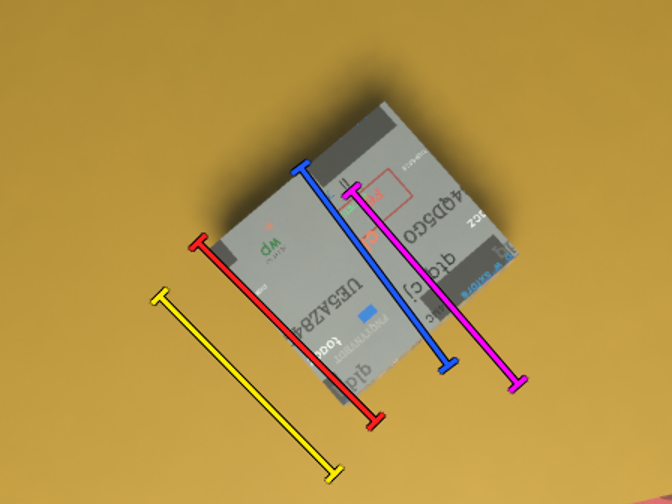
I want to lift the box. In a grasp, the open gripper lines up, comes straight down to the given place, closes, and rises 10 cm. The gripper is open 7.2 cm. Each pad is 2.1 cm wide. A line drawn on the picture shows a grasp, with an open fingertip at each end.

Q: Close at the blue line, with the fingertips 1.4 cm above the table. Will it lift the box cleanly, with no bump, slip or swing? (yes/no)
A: yes
